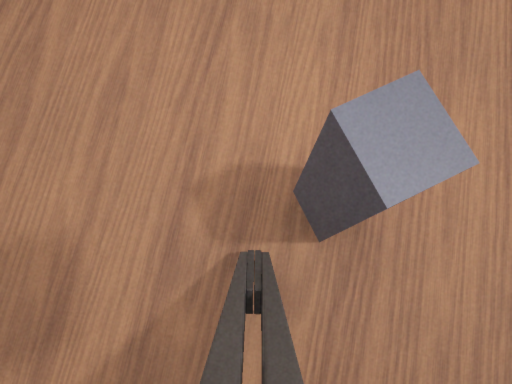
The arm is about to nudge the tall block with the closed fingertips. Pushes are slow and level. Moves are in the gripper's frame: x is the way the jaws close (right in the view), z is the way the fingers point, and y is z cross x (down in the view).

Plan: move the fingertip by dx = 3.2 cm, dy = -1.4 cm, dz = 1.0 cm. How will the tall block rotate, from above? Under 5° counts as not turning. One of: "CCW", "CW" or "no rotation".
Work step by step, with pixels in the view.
The push goes from (254, 260) to (336, 217).
In the view, it goes mostly right.
The center of mass is at (354, 182). Projected to the push's height, it's at (332, 202).
The push's line passes below the center of mass.
Pushing right, below the center of mass, turns it counterclockwise.
Answer: CCW
